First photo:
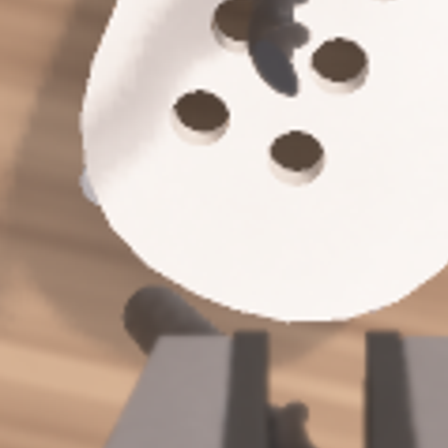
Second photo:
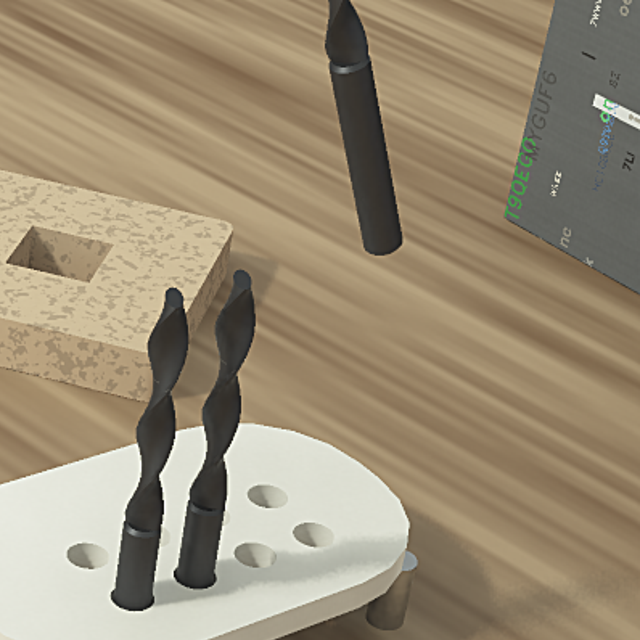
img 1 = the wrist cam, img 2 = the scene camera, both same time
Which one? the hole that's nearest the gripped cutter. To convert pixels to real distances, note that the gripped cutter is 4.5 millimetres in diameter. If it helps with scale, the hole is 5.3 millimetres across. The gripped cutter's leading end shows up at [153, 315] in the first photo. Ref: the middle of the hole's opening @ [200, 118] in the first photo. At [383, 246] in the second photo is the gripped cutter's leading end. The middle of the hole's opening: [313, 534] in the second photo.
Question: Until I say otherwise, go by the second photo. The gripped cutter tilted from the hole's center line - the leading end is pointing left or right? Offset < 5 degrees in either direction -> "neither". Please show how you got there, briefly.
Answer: Leading end at [383, 246]
20 mm back along its center line: [355, 95]
If it were straight, that would be at [416, 84]
The difference has a component of 57.6 px left
At about 9.22 px/mm, that's 57.6 / 9.22 = 6.2 mm
Its tail end leans asin(6.2 / 20) = 18° that way, so its leading end points right
Final answer: right
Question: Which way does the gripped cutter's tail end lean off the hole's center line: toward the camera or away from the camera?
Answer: toward
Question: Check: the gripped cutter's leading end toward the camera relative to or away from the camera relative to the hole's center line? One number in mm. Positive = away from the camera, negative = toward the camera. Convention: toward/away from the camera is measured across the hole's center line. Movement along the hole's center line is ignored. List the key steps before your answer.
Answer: The second photo: leading end at [383, 246], hole at [313, 534]
The first photo: leading end at [153, 315], hole at [200, 118]
Let g be the gap along the axis, d the offset away from the second photo's camera, and s the offset to the right in the second photo
s ≈ 1.4 mm
In the second photo it looks 34.0 mm out along the axis: 0.82 g + 0.57 d = 34.0
In the first photo it looks 14.3 mm out along the axis: 0.32 g + 0.82 d + 0.48 s = 14.3
Solving: g = 41.0 mm, d = 0.6 mm
Final answer: 0.6
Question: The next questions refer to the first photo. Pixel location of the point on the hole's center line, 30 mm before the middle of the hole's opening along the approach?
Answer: [179, 244]
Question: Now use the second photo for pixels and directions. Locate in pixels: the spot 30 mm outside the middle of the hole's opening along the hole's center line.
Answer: [354, 328]
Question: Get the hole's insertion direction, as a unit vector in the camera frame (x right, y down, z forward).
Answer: [-0.09, 0.80, 0.60]
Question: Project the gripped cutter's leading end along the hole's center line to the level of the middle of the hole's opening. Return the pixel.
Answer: [325, 534]
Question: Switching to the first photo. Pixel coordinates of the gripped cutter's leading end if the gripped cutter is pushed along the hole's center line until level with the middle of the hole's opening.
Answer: [187, 128]
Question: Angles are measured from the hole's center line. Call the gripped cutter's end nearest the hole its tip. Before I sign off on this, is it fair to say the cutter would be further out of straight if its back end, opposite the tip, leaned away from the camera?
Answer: No
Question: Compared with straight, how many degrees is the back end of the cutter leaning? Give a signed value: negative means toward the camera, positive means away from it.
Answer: -17°
